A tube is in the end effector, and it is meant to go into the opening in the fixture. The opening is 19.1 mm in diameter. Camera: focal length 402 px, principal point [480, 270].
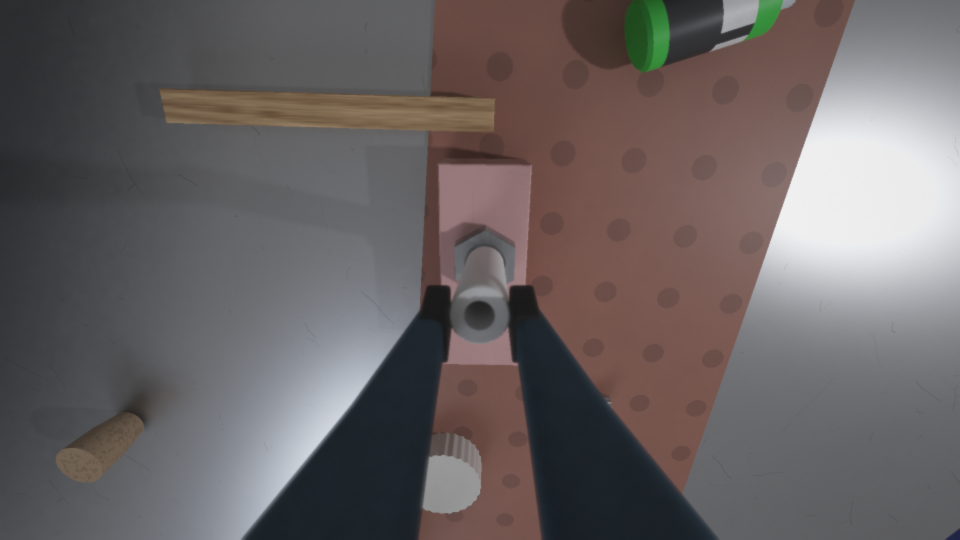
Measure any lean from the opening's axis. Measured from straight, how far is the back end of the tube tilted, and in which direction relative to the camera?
8°, toward the camera
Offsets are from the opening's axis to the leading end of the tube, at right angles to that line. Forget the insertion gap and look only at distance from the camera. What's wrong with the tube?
Too close to the camera.
